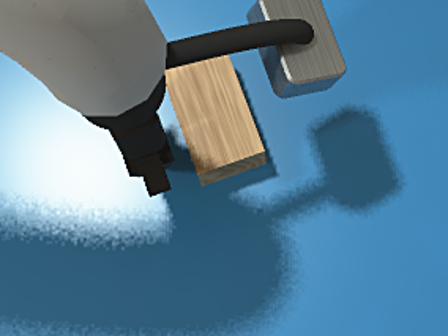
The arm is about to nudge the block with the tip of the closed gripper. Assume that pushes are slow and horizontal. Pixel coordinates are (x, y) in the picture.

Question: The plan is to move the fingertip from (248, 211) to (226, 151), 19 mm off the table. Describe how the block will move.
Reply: It slides along with almost no turn.
